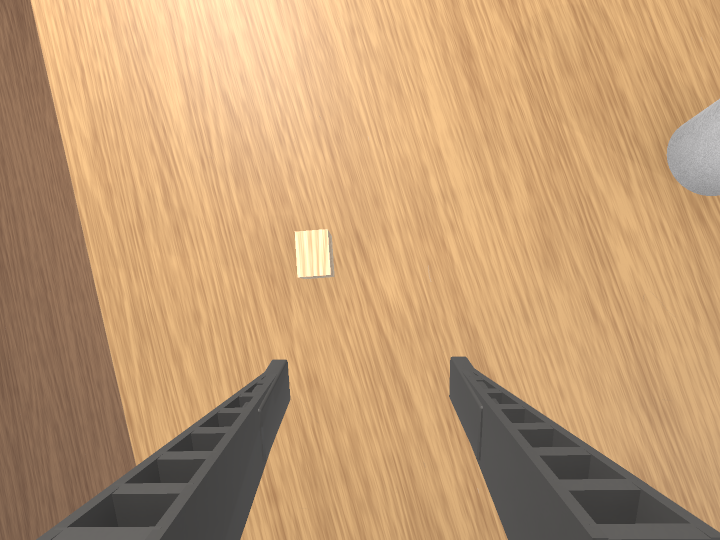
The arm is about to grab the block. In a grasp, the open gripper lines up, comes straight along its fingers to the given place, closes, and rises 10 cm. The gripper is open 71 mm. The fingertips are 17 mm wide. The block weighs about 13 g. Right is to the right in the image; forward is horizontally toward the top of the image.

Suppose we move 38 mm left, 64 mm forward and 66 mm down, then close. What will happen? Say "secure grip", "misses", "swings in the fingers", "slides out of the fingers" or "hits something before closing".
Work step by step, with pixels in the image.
Open fingertips: (259, 255) and (364, 252)
Their height above the table: 39 mm
Way in: clear.
Between the pads: nothing. They close 11 mm short of it.
Answer: misses

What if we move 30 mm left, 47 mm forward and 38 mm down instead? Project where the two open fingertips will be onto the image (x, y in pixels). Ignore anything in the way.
(256, 278) and (378, 275)

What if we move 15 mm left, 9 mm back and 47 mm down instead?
(282, 373) and (402, 371)

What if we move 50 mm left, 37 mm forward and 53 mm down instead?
(231, 296) and (344, 293)
